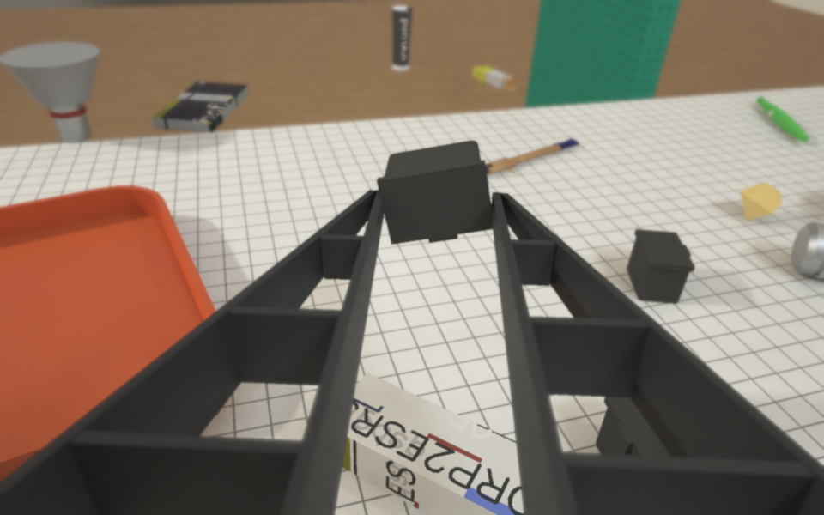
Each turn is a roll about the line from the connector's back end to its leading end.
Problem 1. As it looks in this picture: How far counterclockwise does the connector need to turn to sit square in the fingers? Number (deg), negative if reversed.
-11
